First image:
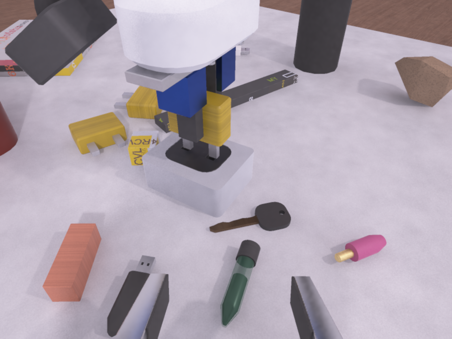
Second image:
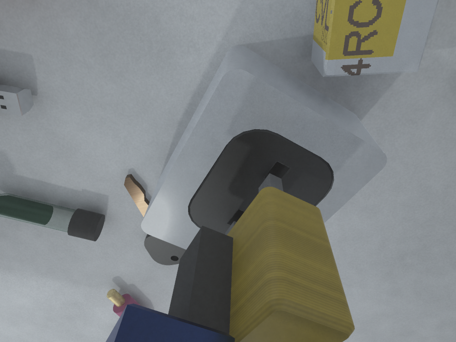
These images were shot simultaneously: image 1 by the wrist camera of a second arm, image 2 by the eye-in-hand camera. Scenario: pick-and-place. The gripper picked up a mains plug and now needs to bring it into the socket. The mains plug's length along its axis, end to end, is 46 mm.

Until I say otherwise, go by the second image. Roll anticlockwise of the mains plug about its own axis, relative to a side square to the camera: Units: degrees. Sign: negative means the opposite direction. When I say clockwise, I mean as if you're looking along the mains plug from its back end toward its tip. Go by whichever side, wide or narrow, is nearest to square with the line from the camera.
-30

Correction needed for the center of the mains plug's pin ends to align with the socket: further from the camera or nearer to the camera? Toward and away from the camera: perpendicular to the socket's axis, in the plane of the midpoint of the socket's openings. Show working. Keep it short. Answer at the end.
The second image: tip at [251, 206], socket at [256, 197]
The first image: tip at [201, 152], socket at [198, 152]
Let g be the gap along the axis, d the offset away from the second image's camera, and s the offset to the right in the second image
s ≈ -1.9 mm
In the second image it looks 2.7 mm out along the axis: 0.64 g + 0.77 d + 0.01 s = 2.7
In the first image it looks 2.0 mm across the axis (right is positive): 1.0 d + 0.04 s = 2.0
Solving: g = 1.8 mm, d = 2.1 mm
So: Nearer
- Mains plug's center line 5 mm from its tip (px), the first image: [200, 146]
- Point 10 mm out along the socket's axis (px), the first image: [197, 141]
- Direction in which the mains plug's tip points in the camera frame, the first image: [0.00, 0.75, 0.66]
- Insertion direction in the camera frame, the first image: [0.00, 0.76, 0.65]
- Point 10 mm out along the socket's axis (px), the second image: [258, 220]
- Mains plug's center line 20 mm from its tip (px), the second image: [251, 257]
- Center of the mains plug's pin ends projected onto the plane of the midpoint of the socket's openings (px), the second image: [251, 203]
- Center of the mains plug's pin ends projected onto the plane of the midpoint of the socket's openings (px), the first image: [201, 153]

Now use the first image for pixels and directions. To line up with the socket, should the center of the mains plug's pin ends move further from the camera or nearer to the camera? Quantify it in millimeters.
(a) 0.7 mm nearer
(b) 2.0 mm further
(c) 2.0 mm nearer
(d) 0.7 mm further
b

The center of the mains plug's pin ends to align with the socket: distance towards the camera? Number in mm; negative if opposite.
-2.0

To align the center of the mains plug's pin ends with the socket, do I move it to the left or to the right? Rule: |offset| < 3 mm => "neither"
neither

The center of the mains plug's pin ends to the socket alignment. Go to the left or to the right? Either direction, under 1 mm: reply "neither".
Left
